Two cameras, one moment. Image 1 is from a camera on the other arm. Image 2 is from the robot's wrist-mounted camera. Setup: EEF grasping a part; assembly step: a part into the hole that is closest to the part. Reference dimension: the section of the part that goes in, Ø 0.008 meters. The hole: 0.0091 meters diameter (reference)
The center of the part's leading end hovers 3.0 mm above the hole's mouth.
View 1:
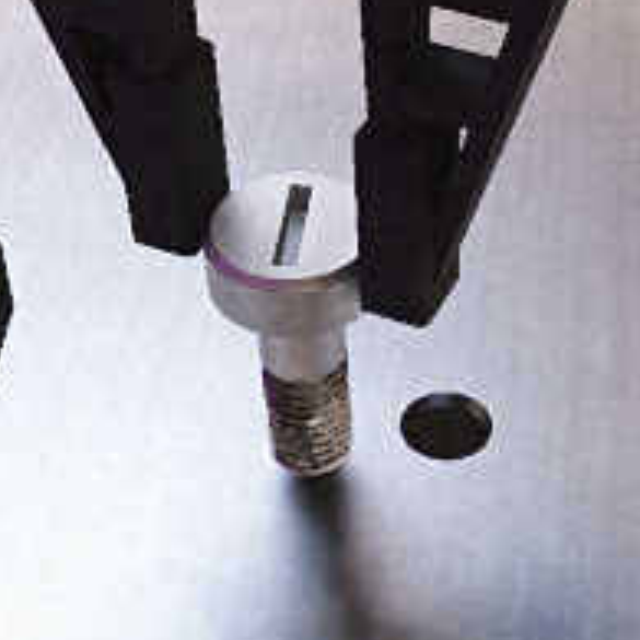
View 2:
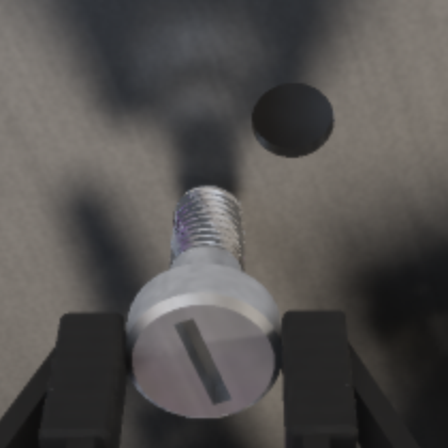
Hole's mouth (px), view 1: (446, 425)
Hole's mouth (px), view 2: (292, 120)
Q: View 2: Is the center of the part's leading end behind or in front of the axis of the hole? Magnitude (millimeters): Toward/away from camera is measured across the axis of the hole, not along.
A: Behind, 10 mm
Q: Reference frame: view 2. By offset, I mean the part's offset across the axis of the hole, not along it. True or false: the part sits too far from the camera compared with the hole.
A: True
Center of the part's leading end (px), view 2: (208, 215)
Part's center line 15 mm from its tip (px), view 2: (206, 291)
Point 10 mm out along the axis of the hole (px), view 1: (448, 353)
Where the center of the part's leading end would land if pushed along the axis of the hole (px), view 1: (312, 466)
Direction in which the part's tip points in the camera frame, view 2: [-0.03, -0.60, 0.80]
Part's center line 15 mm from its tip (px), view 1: (301, 329)
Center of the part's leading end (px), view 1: (311, 445)
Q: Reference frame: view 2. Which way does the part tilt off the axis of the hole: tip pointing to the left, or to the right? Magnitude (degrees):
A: Right, 1°
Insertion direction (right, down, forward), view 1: [-0.04, 0.73, 0.68]
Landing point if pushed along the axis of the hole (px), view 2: (208, 201)
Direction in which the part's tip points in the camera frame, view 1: [-0.01, 0.74, 0.67]
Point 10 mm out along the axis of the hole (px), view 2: (298, 166)
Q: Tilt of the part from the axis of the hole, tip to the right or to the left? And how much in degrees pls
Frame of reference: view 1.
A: Right, 1°
